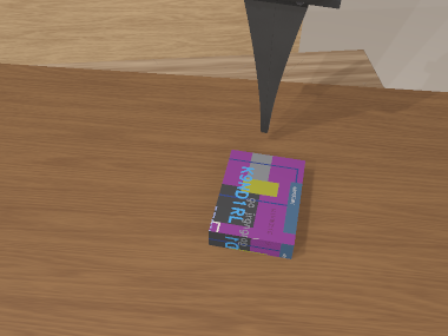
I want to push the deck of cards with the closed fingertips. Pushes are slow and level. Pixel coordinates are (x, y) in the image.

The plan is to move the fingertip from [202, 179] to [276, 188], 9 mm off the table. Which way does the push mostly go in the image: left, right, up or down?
right

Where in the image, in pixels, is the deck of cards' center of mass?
[259, 200]

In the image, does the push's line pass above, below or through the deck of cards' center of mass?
Above it

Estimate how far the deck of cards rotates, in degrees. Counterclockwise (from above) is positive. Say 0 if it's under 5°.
-34
